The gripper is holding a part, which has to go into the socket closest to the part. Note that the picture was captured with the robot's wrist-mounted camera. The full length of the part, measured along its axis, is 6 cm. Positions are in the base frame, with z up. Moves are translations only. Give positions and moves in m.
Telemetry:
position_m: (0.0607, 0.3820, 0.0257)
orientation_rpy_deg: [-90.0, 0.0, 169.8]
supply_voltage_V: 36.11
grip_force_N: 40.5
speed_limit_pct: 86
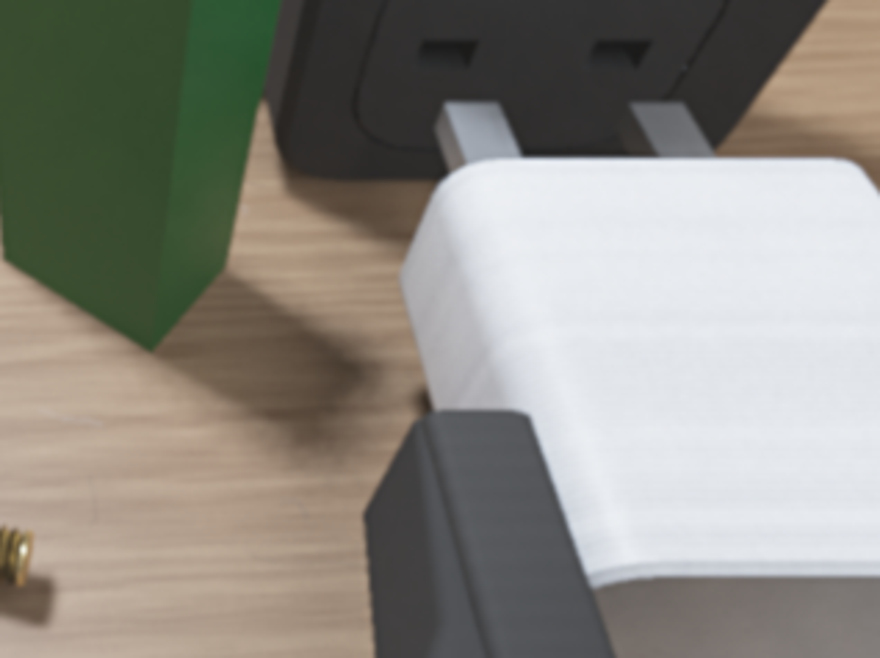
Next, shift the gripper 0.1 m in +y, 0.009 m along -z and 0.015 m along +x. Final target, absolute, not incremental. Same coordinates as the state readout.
(0.0757, 0.4820, 0.0167)
